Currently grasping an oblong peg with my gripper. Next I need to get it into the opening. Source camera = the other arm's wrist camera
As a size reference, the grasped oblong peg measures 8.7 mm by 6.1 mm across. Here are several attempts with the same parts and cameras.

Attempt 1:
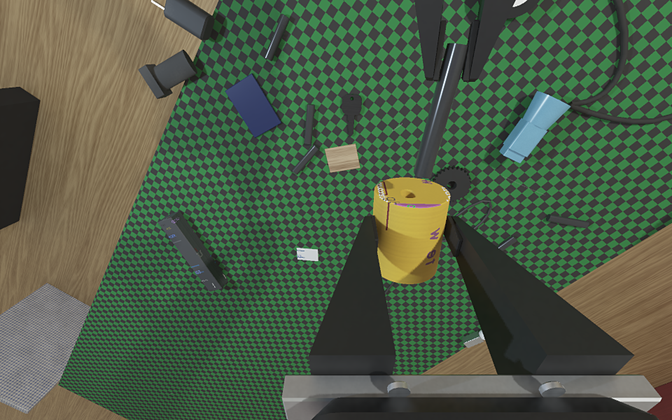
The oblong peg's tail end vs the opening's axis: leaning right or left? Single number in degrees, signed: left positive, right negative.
-7.8

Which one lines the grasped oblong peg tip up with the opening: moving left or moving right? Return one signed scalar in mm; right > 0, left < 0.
-4.2

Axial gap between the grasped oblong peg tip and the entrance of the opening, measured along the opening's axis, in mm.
11.6 mm

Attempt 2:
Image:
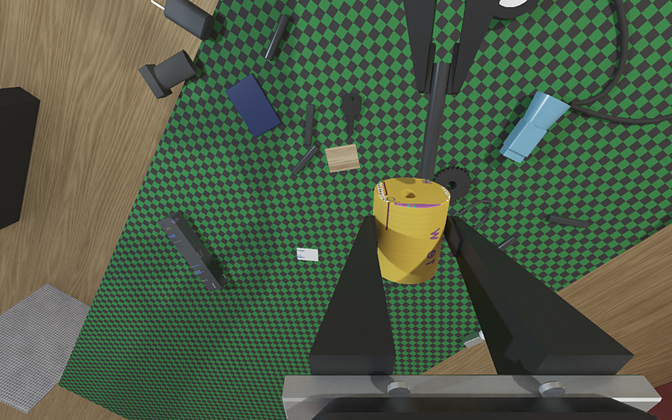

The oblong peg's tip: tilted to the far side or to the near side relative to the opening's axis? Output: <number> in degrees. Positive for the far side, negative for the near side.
0.0

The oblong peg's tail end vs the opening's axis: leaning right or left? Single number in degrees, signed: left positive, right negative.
-0.1

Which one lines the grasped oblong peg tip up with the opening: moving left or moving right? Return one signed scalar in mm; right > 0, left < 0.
-6.3

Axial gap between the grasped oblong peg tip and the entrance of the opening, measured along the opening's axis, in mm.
5.8 mm

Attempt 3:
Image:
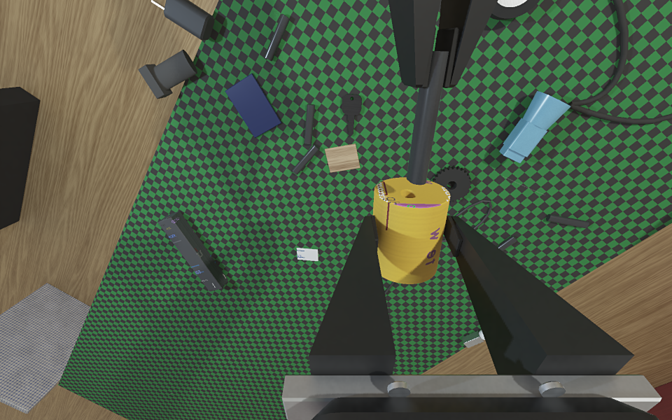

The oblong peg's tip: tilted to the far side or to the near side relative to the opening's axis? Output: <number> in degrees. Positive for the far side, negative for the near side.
0.3

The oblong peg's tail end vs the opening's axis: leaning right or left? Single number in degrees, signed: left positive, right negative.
-1.6

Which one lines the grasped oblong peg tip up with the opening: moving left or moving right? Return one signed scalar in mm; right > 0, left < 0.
-2.3

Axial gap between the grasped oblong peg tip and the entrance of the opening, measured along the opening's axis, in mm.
9.4 mm

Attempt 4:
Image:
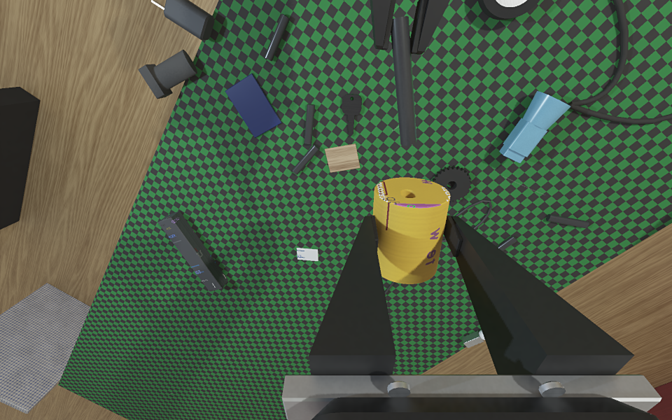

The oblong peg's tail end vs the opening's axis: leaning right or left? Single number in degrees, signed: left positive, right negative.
10.0

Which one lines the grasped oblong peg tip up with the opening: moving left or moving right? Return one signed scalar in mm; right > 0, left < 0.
2.1

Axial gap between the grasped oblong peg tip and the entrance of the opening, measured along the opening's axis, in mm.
20.1 mm

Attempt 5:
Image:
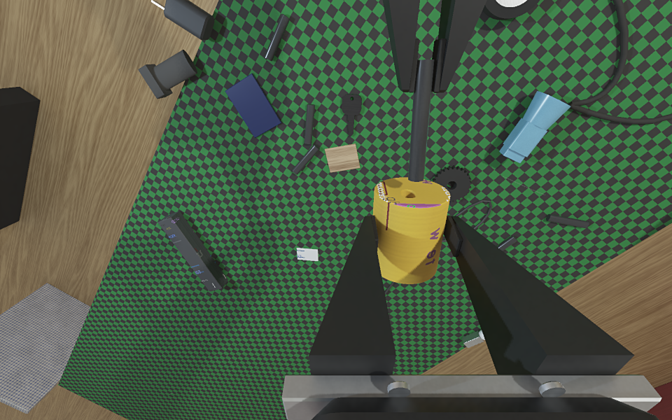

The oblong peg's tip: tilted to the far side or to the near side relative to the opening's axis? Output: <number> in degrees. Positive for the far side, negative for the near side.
-1.3

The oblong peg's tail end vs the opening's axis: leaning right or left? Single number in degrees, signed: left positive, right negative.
2.5

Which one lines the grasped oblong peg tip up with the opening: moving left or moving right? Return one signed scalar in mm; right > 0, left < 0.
-2.3

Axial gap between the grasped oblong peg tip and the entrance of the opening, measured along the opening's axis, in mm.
6.9 mm

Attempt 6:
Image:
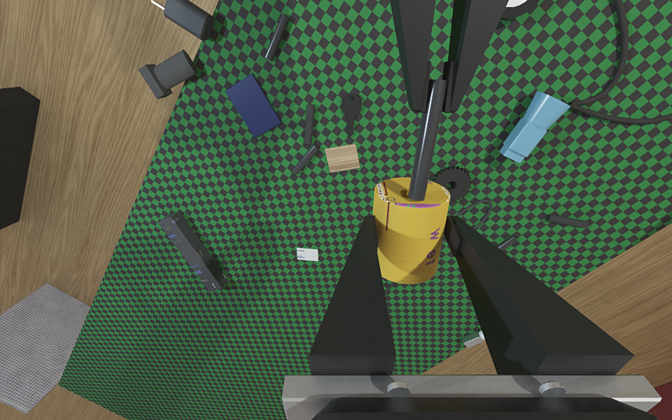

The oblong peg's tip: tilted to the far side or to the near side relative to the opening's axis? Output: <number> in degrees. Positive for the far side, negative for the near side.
-9.4

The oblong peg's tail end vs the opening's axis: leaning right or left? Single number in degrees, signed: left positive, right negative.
-3.0

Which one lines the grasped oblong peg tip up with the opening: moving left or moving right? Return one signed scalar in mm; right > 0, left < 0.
-3.3

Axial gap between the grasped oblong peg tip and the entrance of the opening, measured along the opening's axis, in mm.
0.9 mm
